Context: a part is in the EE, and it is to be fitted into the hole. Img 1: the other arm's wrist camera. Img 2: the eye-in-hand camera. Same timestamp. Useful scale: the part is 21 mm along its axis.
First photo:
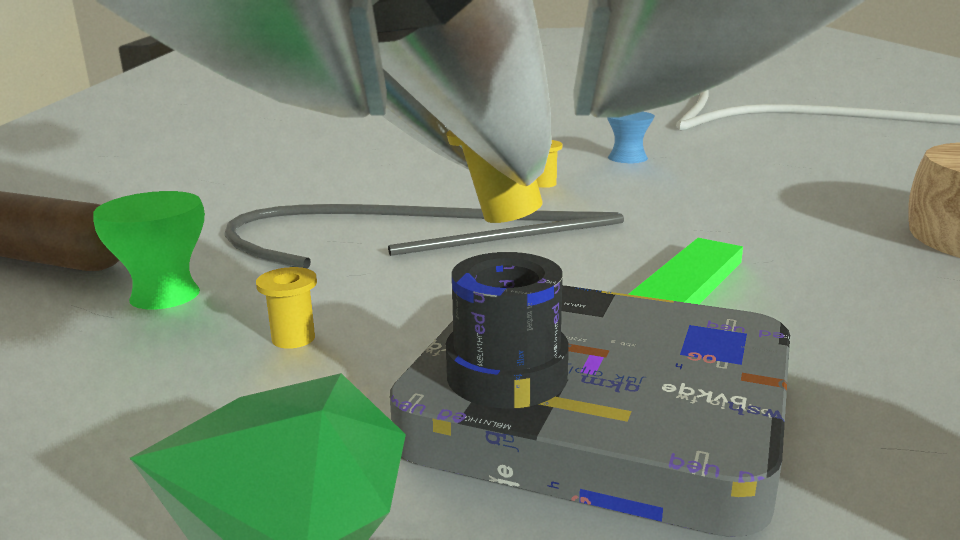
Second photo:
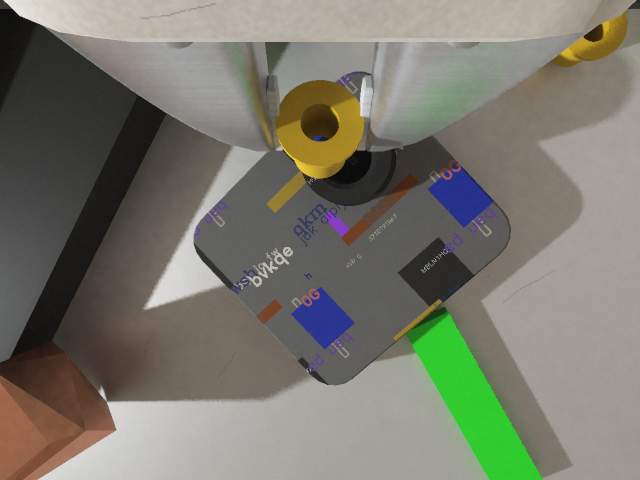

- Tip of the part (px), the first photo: (513, 210)
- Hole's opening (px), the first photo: (506, 272)
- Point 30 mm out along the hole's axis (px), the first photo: (506, 150)
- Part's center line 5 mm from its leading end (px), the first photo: (507, 190)
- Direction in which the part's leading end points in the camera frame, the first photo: [0.29, 0.89, 0.36]
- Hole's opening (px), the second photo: (344, 157)
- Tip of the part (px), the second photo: (319, 152)
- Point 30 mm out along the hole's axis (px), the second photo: (334, 153)
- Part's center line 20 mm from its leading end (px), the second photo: (319, 124)
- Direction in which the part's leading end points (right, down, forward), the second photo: [0.00, 0.10, 0.99]
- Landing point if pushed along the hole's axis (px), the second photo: (327, 154)
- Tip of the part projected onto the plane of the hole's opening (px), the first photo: (513, 280)
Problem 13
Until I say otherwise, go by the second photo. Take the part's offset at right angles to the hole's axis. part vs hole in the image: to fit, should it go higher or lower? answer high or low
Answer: low
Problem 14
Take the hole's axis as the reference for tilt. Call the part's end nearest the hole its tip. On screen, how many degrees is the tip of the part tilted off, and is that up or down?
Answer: 14°, down
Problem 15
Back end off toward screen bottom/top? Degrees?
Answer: Toward screen top, 14°
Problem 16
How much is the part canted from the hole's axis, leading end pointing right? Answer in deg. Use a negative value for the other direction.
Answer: -7
